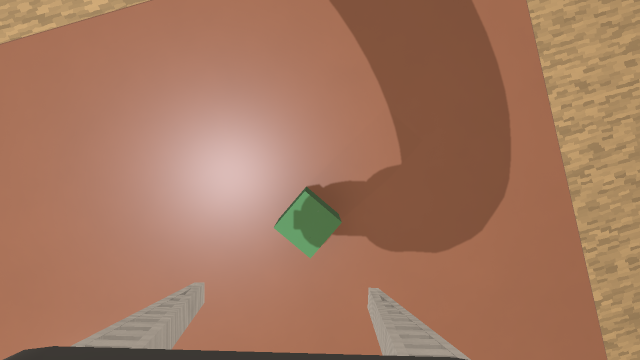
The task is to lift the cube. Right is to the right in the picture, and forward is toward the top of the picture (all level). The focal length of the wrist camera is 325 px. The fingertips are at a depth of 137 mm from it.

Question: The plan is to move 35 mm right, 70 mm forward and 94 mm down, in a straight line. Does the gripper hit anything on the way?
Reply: No

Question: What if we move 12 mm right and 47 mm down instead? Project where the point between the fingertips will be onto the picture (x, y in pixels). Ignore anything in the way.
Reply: (315, 259)

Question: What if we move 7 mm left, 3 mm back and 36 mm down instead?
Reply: (279, 272)

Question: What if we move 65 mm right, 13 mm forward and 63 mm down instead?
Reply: (401, 230)

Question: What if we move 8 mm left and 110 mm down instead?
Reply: (289, 232)

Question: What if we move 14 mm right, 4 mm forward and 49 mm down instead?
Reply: (318, 251)

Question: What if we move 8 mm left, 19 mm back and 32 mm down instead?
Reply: (277, 303)

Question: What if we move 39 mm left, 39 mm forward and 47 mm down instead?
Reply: (223, 191)
